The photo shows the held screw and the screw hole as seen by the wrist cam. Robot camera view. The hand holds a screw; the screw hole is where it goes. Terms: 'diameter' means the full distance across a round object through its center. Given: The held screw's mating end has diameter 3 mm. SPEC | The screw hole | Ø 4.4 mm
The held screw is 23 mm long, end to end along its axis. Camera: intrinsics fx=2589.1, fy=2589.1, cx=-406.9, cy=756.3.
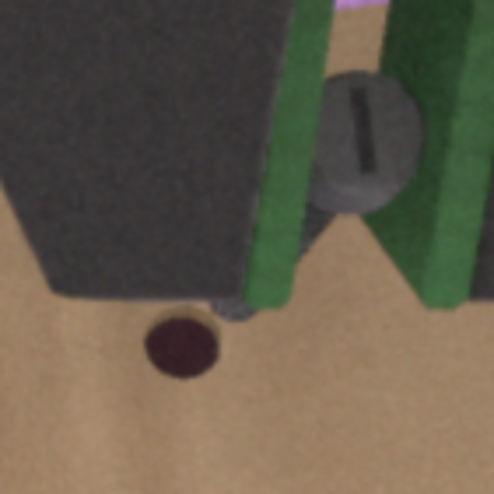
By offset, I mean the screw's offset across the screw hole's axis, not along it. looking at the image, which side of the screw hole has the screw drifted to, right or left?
right
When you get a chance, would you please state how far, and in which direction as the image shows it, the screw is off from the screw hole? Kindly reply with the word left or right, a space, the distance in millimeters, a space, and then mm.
right 1.9 mm
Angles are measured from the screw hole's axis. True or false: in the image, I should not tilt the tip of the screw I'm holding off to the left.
True
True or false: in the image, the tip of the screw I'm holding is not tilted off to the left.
False
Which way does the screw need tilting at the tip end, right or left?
Right
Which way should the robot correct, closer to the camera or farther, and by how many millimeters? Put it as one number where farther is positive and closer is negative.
+0.9 mm
